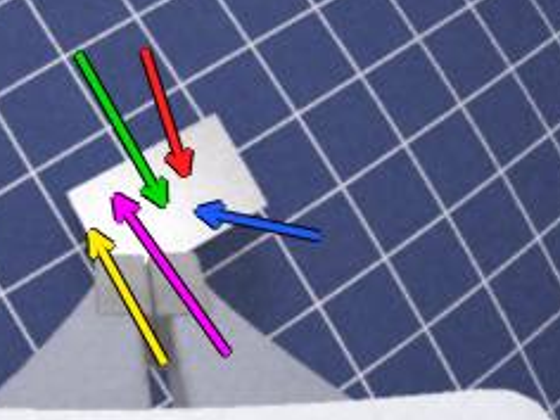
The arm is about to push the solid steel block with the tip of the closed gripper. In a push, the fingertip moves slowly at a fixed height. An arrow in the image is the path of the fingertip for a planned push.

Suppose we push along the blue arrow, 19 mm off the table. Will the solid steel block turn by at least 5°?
Yes.
